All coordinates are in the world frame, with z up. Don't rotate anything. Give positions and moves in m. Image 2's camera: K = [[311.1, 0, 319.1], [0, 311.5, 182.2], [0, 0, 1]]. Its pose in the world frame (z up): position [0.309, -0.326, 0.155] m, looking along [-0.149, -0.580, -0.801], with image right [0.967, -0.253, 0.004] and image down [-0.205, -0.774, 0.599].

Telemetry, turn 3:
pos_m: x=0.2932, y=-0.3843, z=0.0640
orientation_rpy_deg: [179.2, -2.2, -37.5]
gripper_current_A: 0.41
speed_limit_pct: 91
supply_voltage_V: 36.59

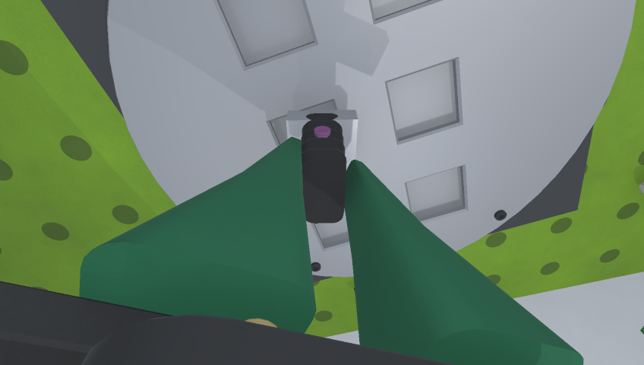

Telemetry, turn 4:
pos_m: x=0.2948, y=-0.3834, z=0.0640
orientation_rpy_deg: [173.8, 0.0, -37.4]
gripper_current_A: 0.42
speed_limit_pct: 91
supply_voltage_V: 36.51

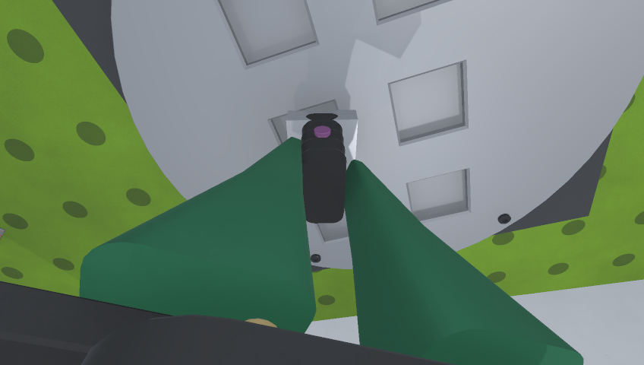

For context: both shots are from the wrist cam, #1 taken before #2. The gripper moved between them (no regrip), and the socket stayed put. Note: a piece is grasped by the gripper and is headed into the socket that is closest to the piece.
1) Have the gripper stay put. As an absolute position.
x=0.2948, y=-0.3834, z=0.0640
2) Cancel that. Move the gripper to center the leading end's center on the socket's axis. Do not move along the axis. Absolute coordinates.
x=0.2900, y=-0.3854, z=0.0640
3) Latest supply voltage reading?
36.51 V
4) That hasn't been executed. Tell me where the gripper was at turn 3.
x=0.2932, y=-0.3843, z=0.0640
